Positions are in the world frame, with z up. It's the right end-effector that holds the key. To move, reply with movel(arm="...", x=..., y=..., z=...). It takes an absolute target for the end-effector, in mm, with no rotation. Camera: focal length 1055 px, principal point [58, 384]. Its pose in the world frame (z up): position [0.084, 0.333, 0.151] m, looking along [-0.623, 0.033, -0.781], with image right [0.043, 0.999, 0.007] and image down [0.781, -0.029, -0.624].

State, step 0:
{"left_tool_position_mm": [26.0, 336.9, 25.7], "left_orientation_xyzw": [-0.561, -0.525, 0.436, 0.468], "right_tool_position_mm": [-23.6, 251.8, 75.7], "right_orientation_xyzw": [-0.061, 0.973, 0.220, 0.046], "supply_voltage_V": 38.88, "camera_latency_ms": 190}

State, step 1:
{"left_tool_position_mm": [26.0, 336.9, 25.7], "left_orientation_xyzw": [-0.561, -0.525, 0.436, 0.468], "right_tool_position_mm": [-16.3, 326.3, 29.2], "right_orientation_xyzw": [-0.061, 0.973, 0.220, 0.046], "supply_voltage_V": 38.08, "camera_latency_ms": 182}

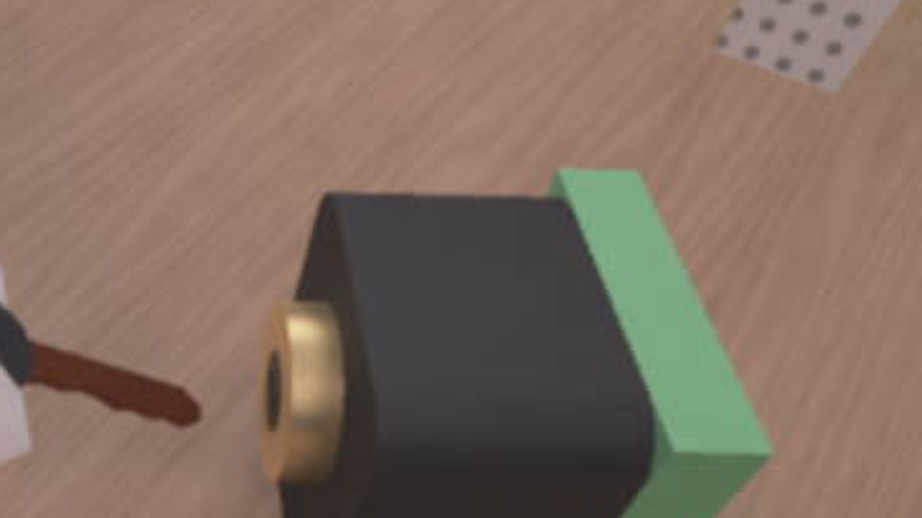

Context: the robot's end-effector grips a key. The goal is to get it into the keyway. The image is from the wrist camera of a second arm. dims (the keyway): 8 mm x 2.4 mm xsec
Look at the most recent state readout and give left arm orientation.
[-0.561, -0.525, 0.436, 0.468]
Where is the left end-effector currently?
[26.0, 336.9, 25.7]
